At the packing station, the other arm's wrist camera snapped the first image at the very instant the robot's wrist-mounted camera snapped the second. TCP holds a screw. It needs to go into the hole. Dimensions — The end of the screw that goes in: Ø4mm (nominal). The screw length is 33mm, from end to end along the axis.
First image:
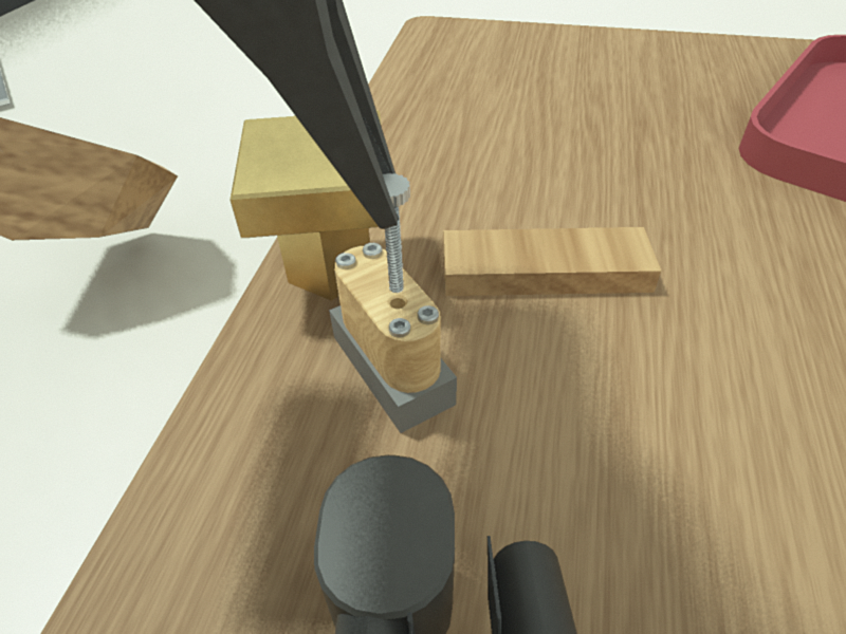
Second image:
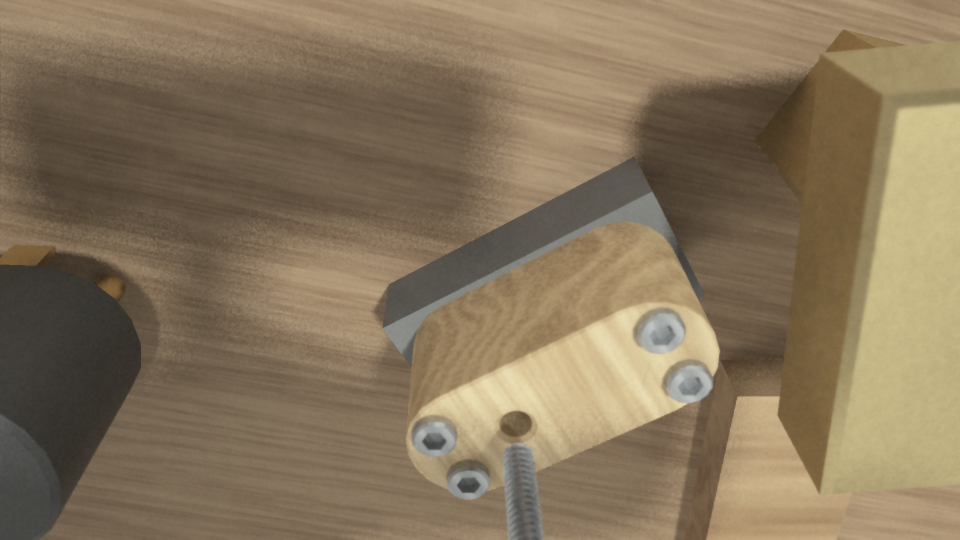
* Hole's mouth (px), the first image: (397, 301)
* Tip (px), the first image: (396, 288)
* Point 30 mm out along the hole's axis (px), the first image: (391, 212)
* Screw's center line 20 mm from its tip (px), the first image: (392, 229)
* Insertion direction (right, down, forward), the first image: [0.02, 0.70, 0.72]
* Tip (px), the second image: (518, 453)
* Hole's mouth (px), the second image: (516, 427)
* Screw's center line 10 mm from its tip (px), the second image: (523, 513)
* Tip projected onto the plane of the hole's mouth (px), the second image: (515, 427)
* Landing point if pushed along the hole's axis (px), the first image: (397, 302)

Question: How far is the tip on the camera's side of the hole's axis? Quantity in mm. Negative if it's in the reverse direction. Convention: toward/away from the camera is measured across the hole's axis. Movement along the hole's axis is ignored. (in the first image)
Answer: 0.1

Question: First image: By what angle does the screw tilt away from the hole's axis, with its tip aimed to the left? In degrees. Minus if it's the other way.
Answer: 0

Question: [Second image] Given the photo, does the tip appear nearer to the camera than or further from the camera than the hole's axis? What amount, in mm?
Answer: 0.0 mm
